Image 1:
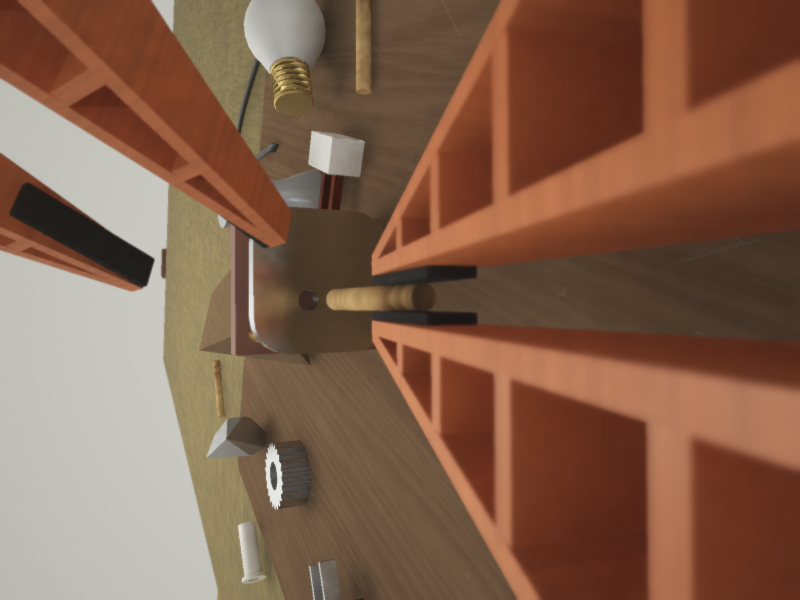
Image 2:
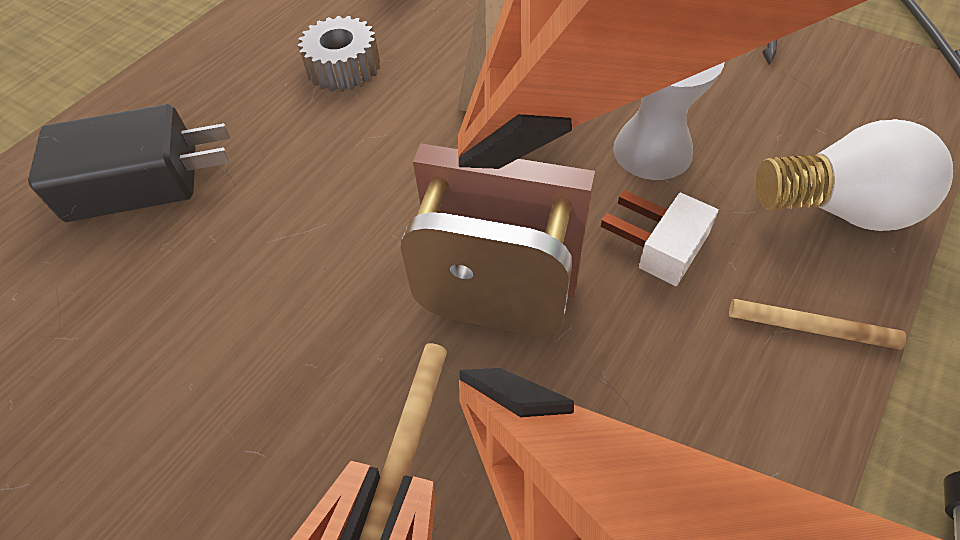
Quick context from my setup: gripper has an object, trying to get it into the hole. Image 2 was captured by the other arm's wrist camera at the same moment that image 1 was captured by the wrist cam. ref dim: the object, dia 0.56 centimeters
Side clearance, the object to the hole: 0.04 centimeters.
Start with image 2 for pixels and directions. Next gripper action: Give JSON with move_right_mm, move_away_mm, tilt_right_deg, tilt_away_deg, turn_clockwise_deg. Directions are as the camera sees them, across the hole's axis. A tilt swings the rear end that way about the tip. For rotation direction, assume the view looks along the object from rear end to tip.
{"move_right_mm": 0.0, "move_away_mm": 0.1, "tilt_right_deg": 0, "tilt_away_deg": 0, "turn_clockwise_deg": 0}
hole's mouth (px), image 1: (308, 300)
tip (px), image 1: (336, 299)
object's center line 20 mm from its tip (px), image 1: (366, 298)
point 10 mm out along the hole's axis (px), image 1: (319, 300)
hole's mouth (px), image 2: (461, 271)
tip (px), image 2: (436, 349)
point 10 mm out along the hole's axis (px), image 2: (451, 303)
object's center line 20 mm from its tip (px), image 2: (411, 425)
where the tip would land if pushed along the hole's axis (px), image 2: (461, 271)
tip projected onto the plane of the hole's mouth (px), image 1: (308, 300)
